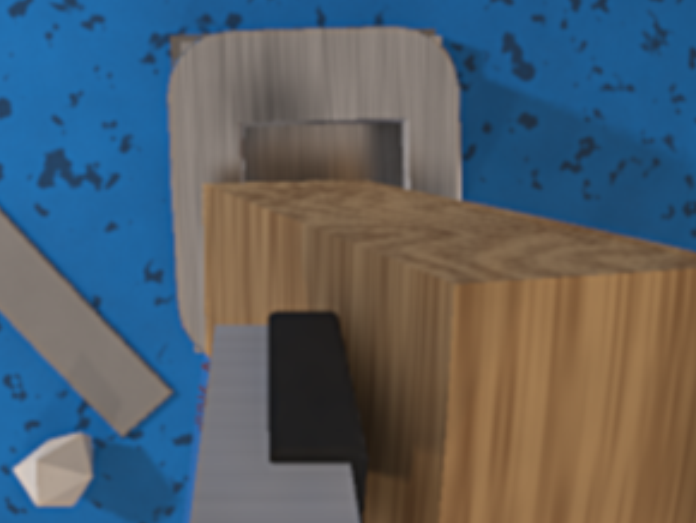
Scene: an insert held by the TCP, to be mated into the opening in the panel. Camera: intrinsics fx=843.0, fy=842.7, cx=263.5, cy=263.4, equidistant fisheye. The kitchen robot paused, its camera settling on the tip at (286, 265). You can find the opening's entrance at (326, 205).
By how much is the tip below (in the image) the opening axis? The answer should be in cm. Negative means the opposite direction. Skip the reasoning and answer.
1.2
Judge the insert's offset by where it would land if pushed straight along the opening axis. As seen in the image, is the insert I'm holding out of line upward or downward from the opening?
downward
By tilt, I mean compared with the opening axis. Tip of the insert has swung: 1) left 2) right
1
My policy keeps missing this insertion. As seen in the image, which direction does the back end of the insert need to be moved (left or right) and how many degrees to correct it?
Left, 15.3 degrees
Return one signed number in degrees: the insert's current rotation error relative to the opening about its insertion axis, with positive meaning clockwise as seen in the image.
2.0
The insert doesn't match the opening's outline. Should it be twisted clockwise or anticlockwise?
anticlockwise
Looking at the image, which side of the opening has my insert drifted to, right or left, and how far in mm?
Left, 10 mm
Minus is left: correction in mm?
10 mm
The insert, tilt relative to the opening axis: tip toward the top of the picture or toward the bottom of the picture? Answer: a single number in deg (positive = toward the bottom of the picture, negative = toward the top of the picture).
0.4
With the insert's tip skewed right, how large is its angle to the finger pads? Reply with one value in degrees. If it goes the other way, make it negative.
-15.0
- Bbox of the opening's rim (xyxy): [242, 122, 406, 286]
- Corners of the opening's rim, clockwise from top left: (242, 126), (404, 122), (406, 281), (248, 286)
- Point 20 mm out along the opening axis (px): (332, 215)
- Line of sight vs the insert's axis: 19.3 degrees
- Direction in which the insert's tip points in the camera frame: [-0.26, -0.17, 0.95]
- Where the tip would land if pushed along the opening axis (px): (285, 254)
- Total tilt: 15.3 degrees
